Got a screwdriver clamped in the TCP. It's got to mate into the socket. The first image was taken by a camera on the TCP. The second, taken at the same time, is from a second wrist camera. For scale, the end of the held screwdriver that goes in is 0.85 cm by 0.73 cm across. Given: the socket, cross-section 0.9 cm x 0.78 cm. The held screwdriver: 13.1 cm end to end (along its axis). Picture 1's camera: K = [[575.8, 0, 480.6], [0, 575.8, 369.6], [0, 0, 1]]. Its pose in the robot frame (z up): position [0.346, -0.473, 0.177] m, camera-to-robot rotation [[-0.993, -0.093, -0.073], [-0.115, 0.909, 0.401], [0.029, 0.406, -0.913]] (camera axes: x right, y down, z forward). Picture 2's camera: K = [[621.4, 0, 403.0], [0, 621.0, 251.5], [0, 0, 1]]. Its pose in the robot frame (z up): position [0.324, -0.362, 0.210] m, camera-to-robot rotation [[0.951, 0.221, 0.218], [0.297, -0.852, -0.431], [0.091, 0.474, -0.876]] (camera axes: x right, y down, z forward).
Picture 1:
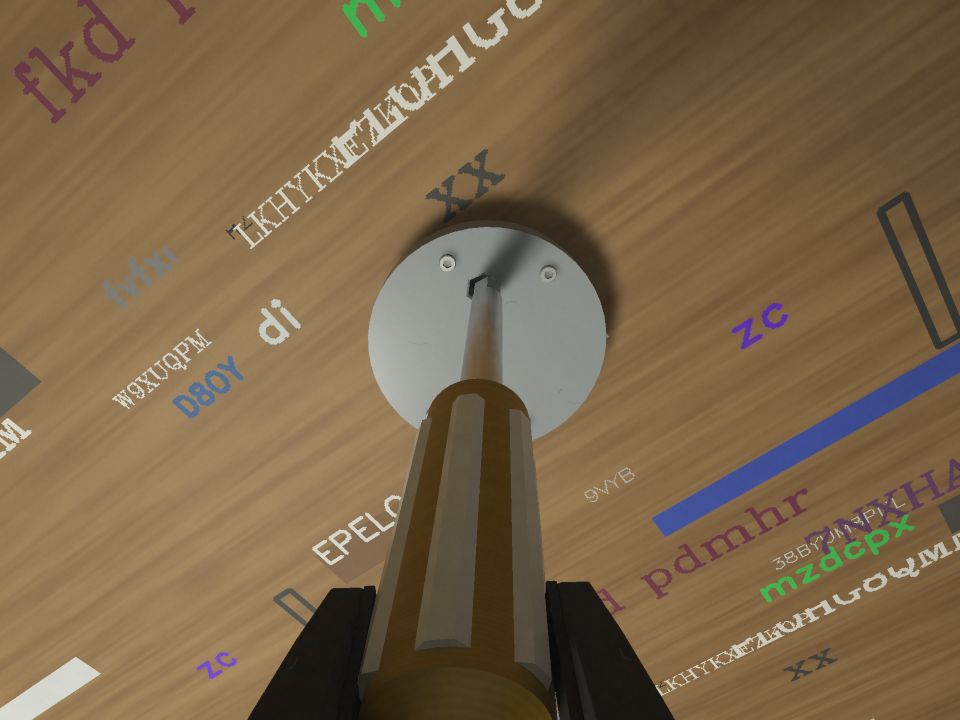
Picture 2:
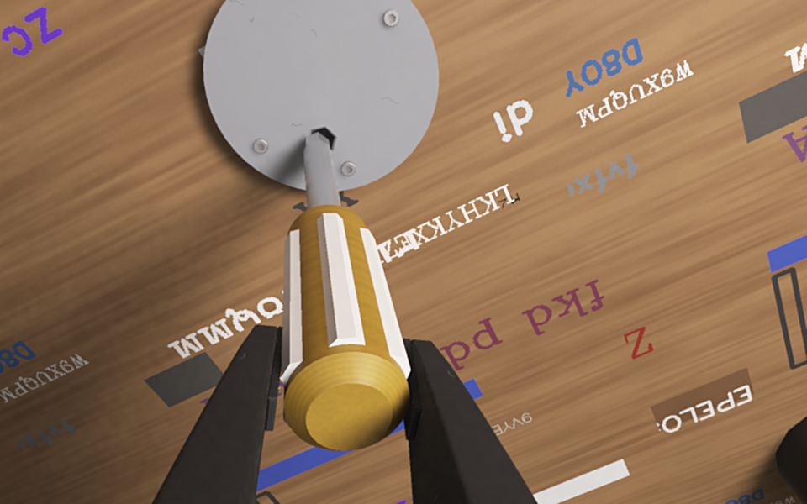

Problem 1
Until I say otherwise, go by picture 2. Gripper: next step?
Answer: Swing the screwdriver's rear end 4° to the left and 2° away from the viewer, pivoting on its tip. Roll it 7° clockwise, as seen from its rear end. Shift the screwdriver 1.5 mm to the right. Then push it straight in.
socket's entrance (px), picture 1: (482, 289)
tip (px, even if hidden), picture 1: (487, 289)
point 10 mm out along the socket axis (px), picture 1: (483, 299)
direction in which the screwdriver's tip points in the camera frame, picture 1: [0.03, -0.44, 0.90]
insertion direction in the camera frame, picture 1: [-0.03, -0.41, 0.91]
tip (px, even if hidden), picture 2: (316, 144)
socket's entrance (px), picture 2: (321, 141)
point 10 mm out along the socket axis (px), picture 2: (320, 151)
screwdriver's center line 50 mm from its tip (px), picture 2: (323, 201)
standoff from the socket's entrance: 2.5 mm
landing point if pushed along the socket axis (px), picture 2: (316, 141)
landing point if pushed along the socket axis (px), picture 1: (487, 287)
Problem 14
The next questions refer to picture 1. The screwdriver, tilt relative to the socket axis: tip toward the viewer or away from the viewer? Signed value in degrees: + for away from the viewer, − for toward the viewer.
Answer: -2
